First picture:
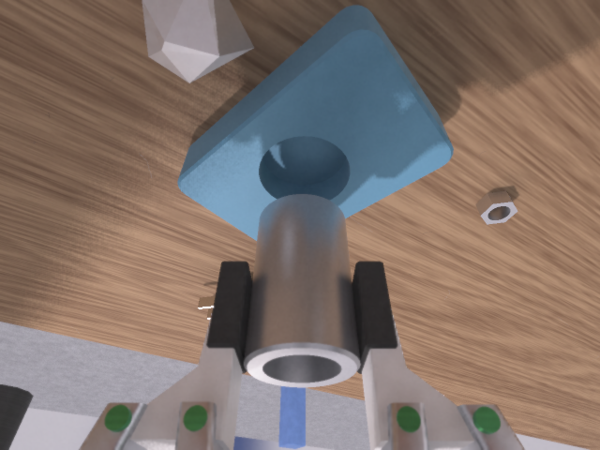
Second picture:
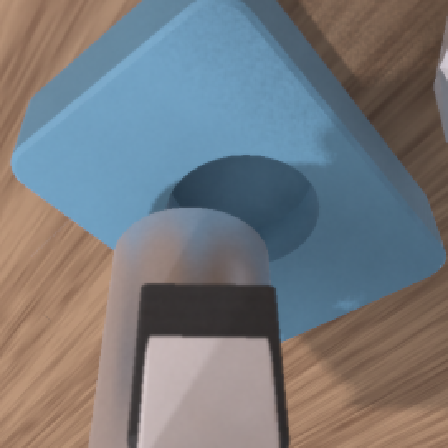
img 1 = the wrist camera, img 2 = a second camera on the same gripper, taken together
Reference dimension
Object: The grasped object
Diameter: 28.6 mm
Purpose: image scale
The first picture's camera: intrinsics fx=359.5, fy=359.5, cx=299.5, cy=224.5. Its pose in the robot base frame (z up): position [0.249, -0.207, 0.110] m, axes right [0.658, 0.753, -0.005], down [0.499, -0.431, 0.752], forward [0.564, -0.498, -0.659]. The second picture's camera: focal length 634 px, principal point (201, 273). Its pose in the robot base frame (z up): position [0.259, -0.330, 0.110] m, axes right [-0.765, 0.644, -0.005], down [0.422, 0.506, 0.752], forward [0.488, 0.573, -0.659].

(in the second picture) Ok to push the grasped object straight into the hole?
Not yet. Shift the grasped object 9.9 mm right and 1.2 mm to the far side. Then slide it straight in.
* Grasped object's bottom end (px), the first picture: (302, 225)
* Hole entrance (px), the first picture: (304, 174)
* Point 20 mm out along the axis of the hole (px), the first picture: (304, 218)
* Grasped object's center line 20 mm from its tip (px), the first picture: (302, 276)
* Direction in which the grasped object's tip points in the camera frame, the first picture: [0.01, -0.75, 0.66]
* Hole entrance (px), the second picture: (242, 215)
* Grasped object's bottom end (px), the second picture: (191, 264)
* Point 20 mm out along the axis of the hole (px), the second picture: (246, 292)
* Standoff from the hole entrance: 13.8 mm
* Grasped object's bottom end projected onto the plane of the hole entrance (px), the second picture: (192, 212)
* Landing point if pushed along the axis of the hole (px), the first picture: (302, 195)
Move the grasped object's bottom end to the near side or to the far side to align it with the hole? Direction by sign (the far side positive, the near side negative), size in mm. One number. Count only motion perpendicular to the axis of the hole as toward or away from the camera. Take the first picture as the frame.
-10.0
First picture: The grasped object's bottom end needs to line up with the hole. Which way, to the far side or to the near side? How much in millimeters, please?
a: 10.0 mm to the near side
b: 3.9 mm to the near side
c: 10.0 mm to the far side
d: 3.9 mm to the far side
a
